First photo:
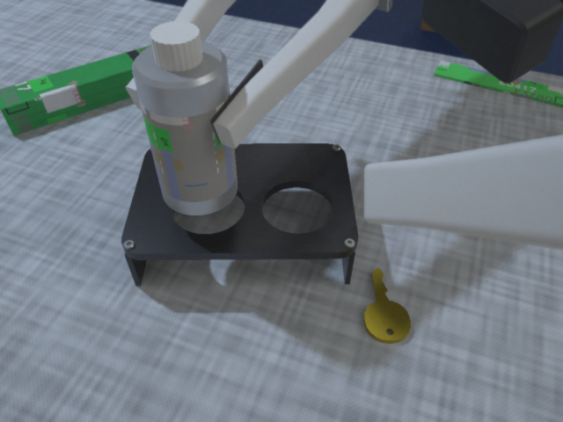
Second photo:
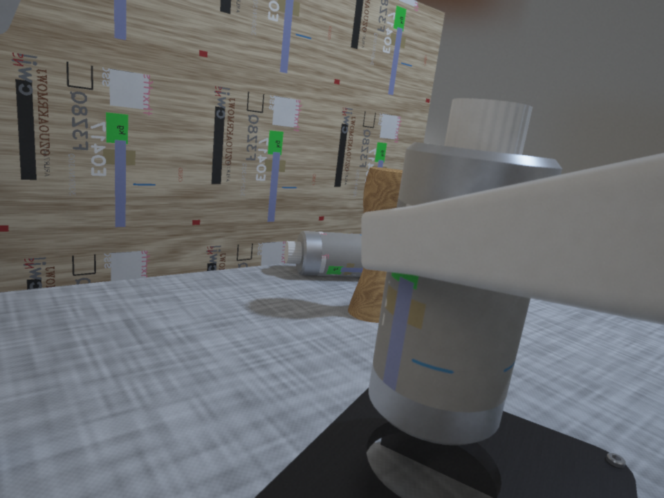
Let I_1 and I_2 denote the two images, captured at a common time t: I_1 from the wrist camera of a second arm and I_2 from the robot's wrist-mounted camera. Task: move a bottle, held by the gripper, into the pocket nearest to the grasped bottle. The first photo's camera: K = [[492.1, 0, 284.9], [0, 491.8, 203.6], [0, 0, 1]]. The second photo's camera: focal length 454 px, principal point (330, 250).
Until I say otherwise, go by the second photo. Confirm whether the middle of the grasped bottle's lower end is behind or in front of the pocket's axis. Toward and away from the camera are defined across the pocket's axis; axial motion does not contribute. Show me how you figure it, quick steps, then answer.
The second photo: lower end at (431, 405), pocket at (432, 459)
The first photo: lower end at (200, 190), pocket at (208, 206)
Let g be the gap along the axis, d the offset away from the second photo's camera, and s the offset to the right in the second photo
s ≈ -3.4 mm
In the second photo it looks 14.8 mm out along the axis: 0.8 g + 0.6 d + 0.01 s = 14.8
In the first photo it looks -3.0 mm across the axis (right is positive): -1.0 d = -3.0
Solving: g = 16.3 mm, d = 3.0 mm
Final answer: Behind
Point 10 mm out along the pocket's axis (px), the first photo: (206, 193)
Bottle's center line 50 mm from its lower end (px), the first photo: (188, 114)
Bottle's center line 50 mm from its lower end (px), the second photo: (462, 251)
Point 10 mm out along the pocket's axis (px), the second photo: (437, 432)
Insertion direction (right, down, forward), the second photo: [-0.12, 0.96, 0.25]
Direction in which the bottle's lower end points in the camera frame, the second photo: [-0.12, 0.96, 0.25]
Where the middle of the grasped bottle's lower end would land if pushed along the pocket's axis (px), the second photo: (422, 450)
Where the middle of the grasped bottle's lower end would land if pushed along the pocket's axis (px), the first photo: (204, 211)
